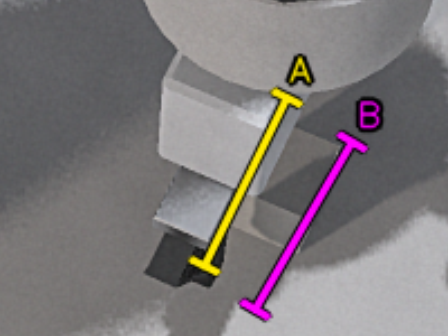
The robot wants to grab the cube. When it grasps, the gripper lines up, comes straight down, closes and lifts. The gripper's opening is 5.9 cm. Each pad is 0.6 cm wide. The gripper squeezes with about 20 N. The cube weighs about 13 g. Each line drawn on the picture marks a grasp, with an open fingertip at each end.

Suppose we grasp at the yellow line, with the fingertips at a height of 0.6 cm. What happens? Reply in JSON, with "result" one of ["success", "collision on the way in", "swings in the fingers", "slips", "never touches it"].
{"result": "success"}
